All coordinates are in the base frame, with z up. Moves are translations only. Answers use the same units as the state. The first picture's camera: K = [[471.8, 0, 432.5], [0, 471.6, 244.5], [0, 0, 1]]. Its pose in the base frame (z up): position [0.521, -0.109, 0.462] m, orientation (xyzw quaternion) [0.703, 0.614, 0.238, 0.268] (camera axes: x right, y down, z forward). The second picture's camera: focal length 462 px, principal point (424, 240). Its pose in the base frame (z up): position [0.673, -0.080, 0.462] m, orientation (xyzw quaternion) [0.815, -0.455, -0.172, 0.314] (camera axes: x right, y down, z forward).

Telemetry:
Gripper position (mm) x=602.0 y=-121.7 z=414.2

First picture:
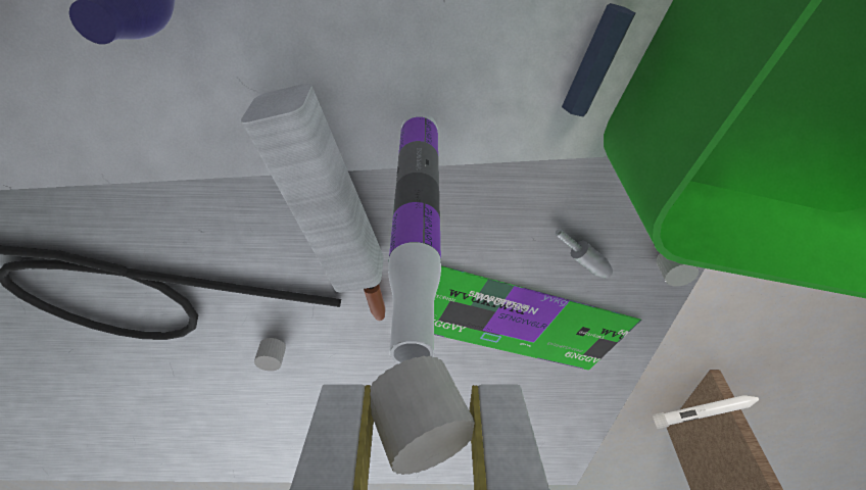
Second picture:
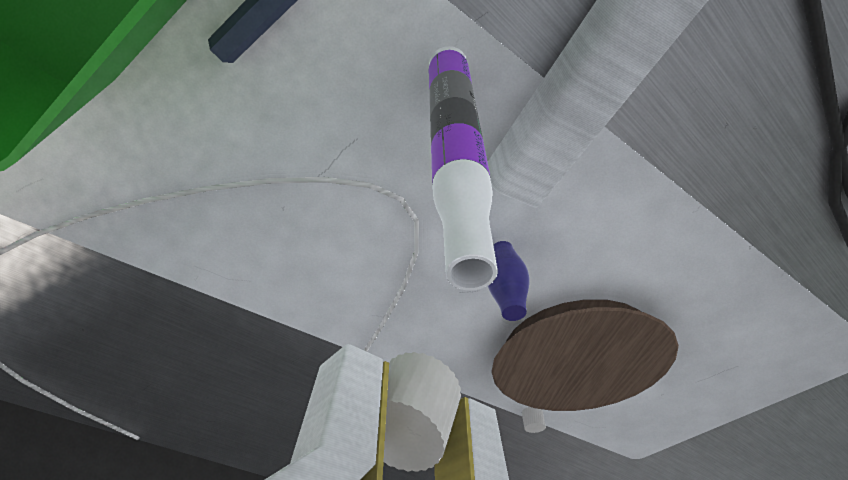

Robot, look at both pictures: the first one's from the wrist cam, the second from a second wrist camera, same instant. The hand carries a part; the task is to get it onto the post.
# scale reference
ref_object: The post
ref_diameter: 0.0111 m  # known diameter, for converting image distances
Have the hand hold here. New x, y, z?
x=602.0 y=-121.7 z=414.2
